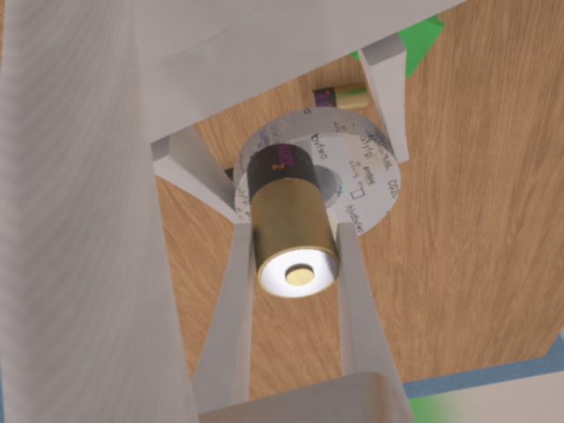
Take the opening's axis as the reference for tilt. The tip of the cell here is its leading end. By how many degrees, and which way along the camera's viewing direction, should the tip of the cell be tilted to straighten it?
4° toward the camera
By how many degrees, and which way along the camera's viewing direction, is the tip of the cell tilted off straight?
4° away from the camera
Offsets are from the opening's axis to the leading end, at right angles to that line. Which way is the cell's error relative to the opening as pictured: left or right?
Left
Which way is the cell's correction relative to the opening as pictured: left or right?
Right
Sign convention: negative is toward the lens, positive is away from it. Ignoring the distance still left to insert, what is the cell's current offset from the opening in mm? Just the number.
-15.8
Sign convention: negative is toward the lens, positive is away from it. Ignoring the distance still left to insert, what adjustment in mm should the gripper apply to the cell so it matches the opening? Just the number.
15.8
